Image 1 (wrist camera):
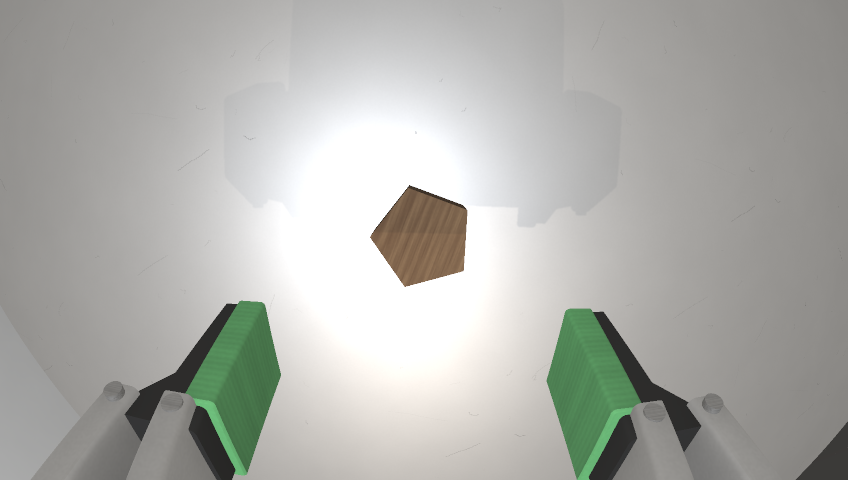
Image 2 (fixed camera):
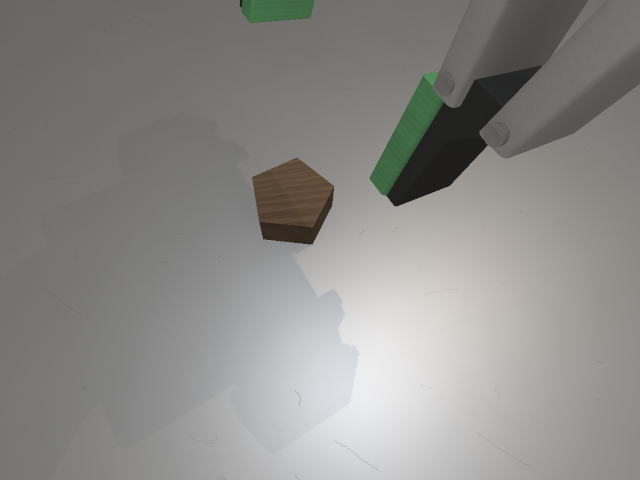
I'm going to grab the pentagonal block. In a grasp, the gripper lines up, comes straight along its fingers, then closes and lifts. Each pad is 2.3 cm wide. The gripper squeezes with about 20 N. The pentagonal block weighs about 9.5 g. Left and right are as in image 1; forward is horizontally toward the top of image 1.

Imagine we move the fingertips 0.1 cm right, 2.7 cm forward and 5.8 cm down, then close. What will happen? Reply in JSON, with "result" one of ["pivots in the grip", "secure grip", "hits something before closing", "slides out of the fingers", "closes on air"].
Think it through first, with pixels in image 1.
Open fingertips: (321, 209) and (517, 214)
Their height above the table: 1.4 cm
Way in: clear.
The fingers overlap it by 0.7 cm from their tips.
Width at the pads: 3.5 cm
Once gripped, the pads press on it head-on.
Weight: about 9.5 g
Center of mass: (422, 235)
The pads can hold that.
Answer: {"result": "secure grip"}

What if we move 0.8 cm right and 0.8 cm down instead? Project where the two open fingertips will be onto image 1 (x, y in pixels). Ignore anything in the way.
(310, 330) and (573, 333)

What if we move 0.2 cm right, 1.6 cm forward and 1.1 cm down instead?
(286, 269) and (554, 275)

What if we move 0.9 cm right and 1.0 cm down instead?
(315, 328) and (574, 331)

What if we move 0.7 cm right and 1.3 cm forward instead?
(295, 295) and (586, 300)

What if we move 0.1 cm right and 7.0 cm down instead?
(330, 271) and (507, 275)

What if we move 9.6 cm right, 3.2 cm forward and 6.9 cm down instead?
(557, 196) and (698, 205)

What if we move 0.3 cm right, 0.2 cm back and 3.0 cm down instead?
(310, 307) and (534, 312)
